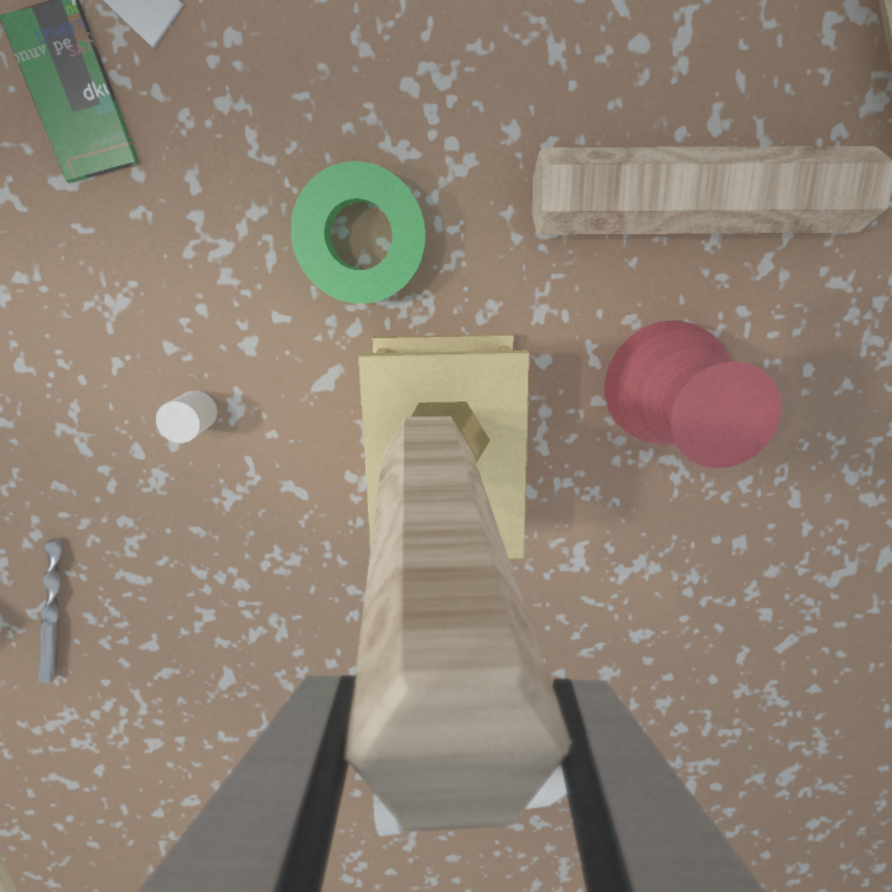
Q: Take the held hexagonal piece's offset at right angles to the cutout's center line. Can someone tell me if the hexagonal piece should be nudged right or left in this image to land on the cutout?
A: It should be nudged right.
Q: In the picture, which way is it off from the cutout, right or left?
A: left
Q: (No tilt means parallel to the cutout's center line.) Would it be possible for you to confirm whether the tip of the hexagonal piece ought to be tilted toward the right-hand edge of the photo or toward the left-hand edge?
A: It ought to be tilted toward the right-hand edge.
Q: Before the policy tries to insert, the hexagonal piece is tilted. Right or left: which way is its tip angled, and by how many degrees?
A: Left, 3 degrees
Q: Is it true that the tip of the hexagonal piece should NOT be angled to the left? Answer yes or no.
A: yes
